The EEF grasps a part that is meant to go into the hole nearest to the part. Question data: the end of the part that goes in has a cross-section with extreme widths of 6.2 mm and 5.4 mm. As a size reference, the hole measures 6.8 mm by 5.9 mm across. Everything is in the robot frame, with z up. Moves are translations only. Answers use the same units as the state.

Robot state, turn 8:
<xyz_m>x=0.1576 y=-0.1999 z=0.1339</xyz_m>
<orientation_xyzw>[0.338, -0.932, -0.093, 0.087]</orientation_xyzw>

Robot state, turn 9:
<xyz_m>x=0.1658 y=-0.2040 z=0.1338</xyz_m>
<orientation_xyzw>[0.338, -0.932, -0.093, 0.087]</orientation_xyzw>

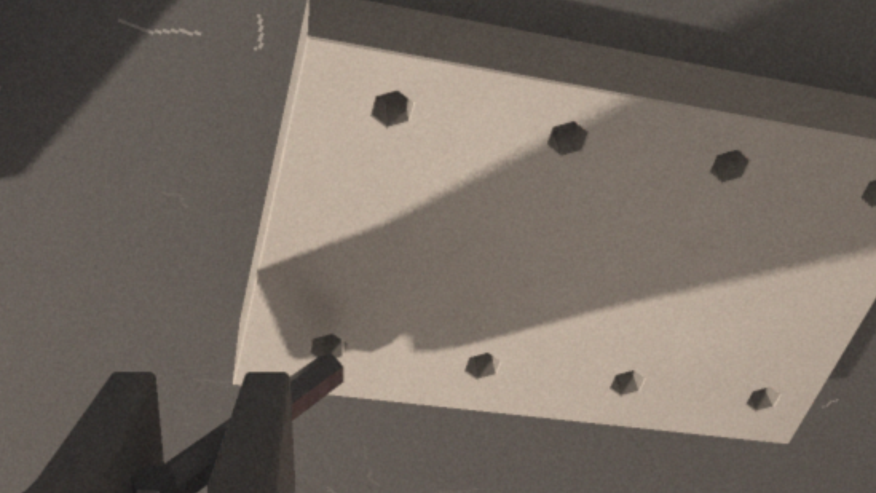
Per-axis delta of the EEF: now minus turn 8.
x=0.0082 y=-0.0041 z=-0.0001
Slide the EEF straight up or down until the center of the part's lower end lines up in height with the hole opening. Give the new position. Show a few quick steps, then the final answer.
Now at x=0.1658 y=-0.2040 z=0.1338
Move by x=0.0000 y=0.0000 z=-0.0058
x: 0.1658 + 0.0000 = 0.1658
y: -0.2040 + 0.0000 = -0.2040
z: 0.1338 - 0.0058 = 0.1280
Final answer: x=0.1658 y=-0.2040 z=0.1280
